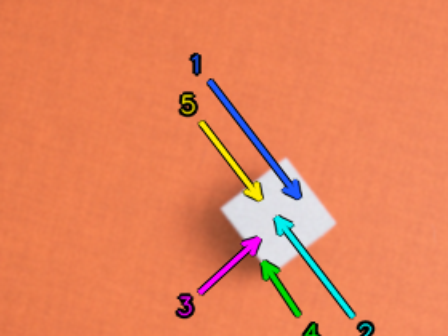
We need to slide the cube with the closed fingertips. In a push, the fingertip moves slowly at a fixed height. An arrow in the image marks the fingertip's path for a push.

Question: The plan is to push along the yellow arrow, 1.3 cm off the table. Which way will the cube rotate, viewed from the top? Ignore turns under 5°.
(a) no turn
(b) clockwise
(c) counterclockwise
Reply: a
